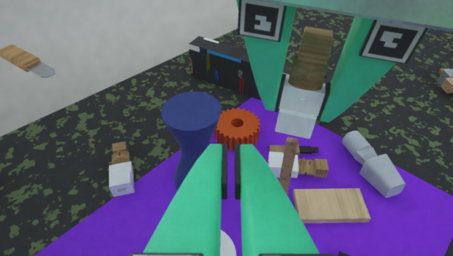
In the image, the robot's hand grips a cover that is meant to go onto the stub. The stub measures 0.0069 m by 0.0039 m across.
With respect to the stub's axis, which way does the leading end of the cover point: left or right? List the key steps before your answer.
Leading end at x=293, y=126
50 mm back along its center line: x=317, y=39
If it were straight, that would be at x=310, y=36
The difference has a component of 7.0 px right
At about 2.32 px/mm, that's 7.0 / 2.32 = 3.0 mm
Its rear end leans asin(3.0 / 50) = 3° that way, so its leading end points left
Answer: left

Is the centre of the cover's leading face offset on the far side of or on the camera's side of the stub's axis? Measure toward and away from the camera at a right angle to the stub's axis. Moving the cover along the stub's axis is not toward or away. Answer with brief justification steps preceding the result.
Leading end at x=293, y=126, stub at x=292, y=138
Gap along the axis ≈ 14.7 mm
Pushed straight on, it lands at x=289, y=147
Its miss has a component of 9.0 px towards the camera
Scale that way ≈ 1.08 px/mm
Offset = 9.0 / 1.08 = 8.3 mm
Answer: camera's side

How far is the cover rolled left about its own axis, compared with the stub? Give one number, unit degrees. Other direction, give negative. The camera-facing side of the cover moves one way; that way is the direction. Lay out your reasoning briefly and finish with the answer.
Across its leading end, its midline runs from x=276, y=123 to x=310, y=130
Matched to the stub, that would run from x=276, y=123 to x=310, y=130
So it's rolled about 0°
Answer: 0

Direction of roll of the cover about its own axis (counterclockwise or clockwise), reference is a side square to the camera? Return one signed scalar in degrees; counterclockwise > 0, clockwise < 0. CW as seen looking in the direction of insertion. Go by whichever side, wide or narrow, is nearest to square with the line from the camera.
4

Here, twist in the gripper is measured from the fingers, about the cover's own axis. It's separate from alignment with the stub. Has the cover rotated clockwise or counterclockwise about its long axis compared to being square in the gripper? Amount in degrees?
0°
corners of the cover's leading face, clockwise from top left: x=278, y=114, x=311, y=121, x=310, y=139, x=274, y=131
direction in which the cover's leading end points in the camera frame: [-0.07, 0.76, 0.64]
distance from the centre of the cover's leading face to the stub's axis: 8.4 mm
